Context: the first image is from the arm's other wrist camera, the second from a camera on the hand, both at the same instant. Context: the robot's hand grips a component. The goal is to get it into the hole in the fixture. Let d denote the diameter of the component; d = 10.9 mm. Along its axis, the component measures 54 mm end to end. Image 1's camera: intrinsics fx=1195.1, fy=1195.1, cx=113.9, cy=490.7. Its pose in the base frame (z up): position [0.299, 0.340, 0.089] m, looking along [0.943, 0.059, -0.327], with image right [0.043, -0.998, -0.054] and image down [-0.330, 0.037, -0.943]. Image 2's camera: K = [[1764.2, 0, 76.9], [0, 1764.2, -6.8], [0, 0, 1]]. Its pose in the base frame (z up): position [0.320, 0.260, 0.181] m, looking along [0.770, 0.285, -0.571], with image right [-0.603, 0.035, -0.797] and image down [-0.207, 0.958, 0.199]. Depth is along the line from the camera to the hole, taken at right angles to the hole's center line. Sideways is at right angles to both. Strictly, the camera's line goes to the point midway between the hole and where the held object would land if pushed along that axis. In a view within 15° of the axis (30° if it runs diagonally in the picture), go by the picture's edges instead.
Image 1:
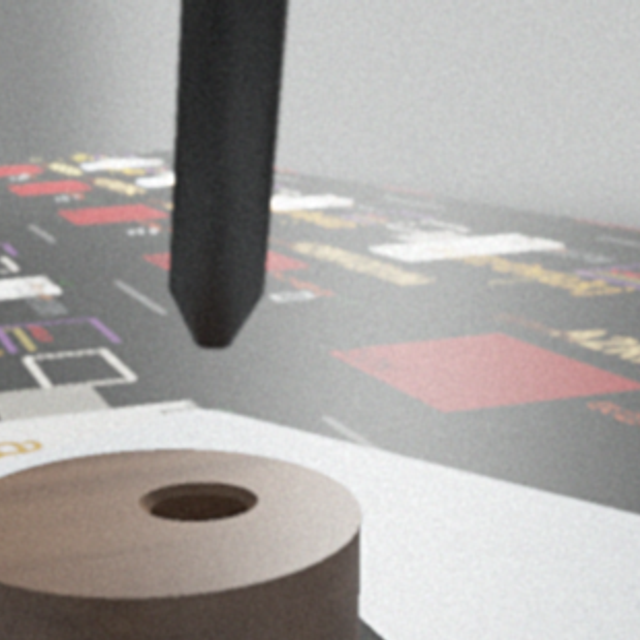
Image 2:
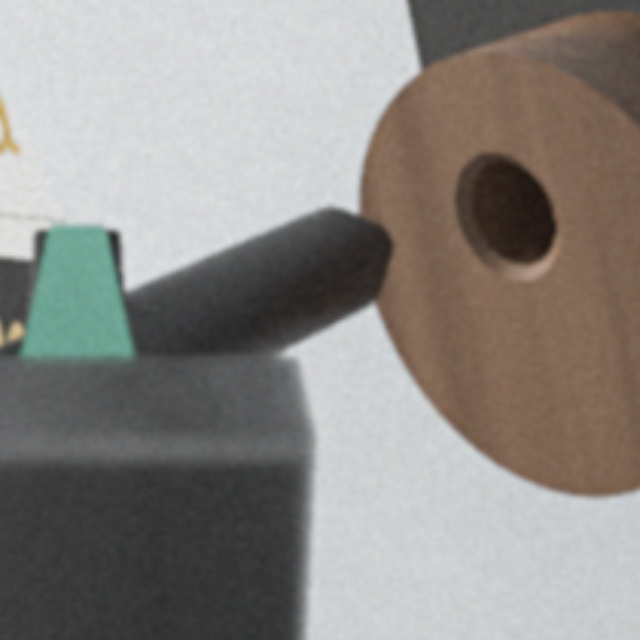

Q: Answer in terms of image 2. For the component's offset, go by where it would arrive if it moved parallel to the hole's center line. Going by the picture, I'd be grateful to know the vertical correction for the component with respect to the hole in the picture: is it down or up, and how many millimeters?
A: Down, 2.5 mm

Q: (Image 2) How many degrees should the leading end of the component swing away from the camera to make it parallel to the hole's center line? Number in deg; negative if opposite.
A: -11

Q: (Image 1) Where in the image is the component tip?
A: [212, 342]

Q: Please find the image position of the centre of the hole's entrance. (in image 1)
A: [198, 501]

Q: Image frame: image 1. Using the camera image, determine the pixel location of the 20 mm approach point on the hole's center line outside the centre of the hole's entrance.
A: [192, 334]

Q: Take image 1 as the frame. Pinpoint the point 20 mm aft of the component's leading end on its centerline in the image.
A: [224, 166]

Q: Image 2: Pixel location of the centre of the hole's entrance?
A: [505, 216]

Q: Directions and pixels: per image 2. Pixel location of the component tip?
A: [375, 242]

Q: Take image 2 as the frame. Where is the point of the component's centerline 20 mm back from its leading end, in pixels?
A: [257, 298]

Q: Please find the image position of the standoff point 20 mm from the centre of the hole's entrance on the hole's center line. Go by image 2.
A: [374, 270]

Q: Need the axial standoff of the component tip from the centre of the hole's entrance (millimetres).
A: 18.7 mm

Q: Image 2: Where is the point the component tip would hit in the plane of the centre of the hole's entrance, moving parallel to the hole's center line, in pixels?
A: [497, 193]

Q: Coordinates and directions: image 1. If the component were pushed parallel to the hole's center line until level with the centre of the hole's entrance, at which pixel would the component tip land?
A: [217, 497]

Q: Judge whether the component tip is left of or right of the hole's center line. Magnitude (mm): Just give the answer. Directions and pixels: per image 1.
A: right, 2.2 mm

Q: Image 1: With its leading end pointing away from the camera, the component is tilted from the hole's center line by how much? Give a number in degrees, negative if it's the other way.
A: 11

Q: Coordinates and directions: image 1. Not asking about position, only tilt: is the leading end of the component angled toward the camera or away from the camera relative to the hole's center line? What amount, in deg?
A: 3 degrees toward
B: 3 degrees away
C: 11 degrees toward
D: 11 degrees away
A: D
